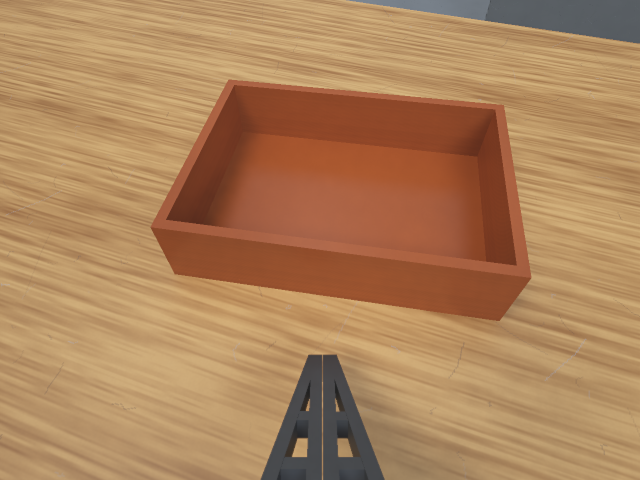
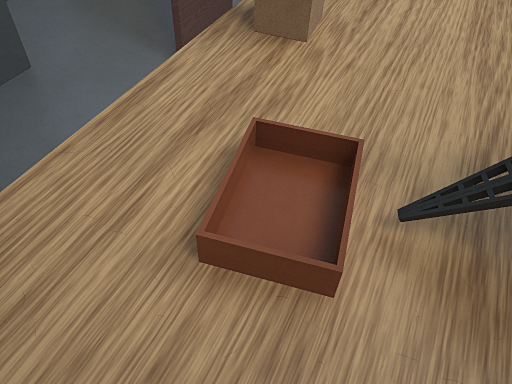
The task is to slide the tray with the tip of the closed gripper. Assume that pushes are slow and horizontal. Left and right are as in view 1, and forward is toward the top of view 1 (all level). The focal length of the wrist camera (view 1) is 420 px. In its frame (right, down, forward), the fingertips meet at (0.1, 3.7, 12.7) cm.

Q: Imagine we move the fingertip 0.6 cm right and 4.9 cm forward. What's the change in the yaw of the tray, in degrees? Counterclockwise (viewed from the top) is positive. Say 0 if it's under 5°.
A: 0
